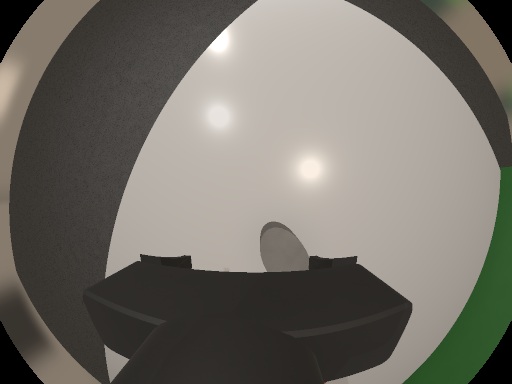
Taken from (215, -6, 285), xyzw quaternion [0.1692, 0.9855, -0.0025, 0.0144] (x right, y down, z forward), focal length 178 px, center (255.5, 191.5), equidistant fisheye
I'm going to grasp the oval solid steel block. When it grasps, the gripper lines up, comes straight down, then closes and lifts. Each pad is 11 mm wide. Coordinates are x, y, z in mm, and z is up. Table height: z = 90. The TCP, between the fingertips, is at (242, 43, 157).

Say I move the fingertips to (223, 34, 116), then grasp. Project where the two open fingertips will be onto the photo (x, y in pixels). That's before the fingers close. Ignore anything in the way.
(220, 234) and (314, 232)

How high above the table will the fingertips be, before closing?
26 mm

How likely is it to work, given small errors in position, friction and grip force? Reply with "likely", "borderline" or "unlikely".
unlikely
